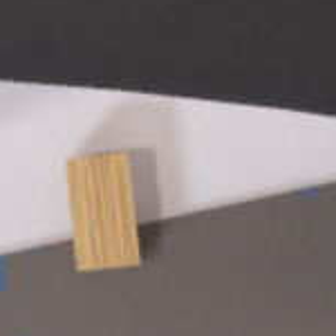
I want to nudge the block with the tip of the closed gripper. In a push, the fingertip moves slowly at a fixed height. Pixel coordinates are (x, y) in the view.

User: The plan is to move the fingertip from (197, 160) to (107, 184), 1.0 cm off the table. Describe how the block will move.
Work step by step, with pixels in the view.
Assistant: In the view, it goes mostly left.
The center of mass is at (101, 212).
The push's line passes above the center of mass.
Pushing left, above the center of mass, turns it counterclockwise.
Answer: It slides, and turns counterclockwise by about 35° (seen from above).
